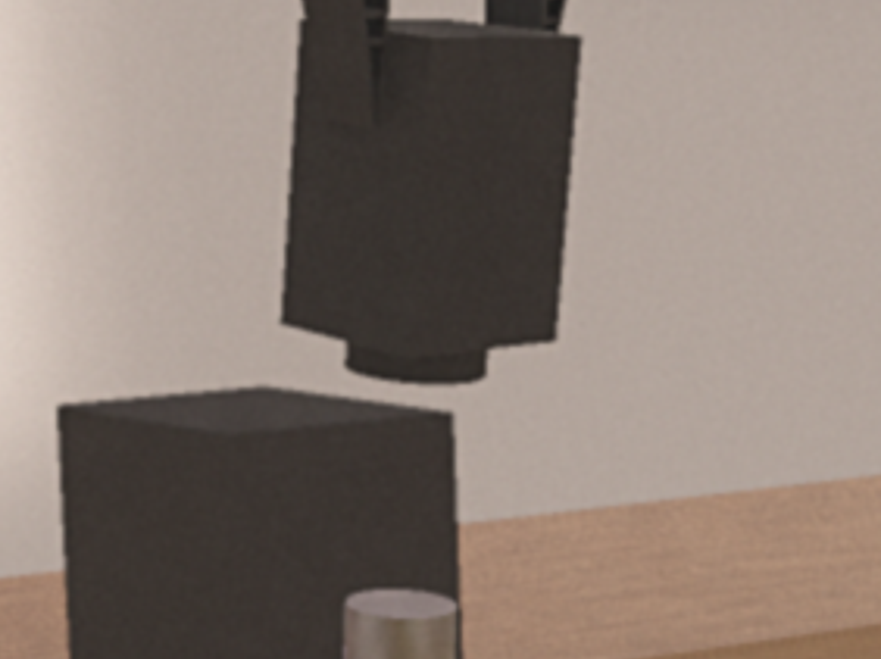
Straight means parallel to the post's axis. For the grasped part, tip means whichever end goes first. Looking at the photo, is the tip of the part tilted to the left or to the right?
To the left.
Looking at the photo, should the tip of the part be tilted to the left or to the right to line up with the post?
To the right.
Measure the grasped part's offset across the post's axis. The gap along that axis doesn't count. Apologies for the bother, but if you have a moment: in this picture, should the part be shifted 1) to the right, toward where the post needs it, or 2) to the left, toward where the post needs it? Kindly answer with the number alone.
2
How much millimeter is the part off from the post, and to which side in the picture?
1.0 mm to the right
